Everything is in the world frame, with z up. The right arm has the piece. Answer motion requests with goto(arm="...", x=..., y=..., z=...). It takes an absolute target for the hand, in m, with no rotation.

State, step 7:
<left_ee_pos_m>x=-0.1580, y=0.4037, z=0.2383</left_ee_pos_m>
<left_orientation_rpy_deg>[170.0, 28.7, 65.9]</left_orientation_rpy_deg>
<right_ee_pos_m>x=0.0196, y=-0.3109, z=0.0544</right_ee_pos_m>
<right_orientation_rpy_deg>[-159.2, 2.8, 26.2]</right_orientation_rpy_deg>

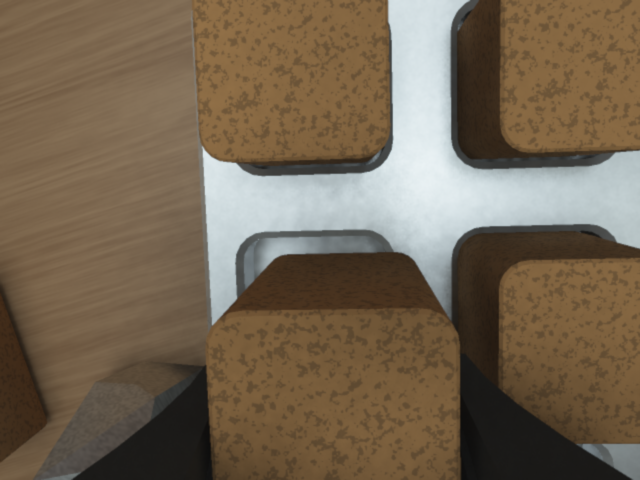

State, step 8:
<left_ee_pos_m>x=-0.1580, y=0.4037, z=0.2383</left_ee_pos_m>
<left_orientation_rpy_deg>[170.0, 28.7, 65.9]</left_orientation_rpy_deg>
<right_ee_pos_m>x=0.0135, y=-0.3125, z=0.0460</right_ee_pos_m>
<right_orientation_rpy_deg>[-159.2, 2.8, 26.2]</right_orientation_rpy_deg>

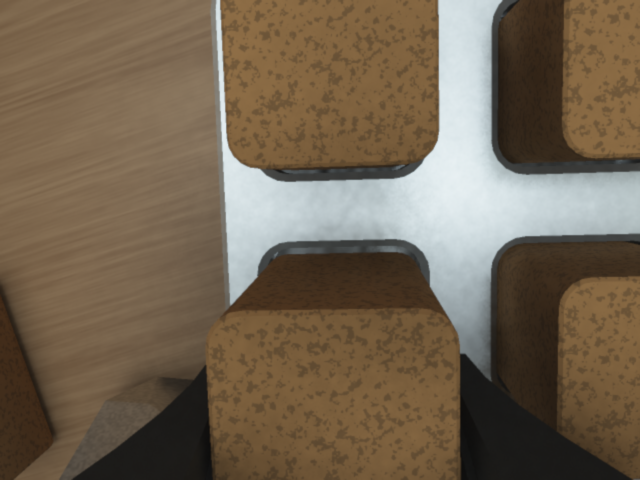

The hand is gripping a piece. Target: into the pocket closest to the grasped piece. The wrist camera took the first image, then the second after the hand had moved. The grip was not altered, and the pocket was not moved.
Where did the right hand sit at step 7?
x=0.0196, y=-0.3109, z=0.0544
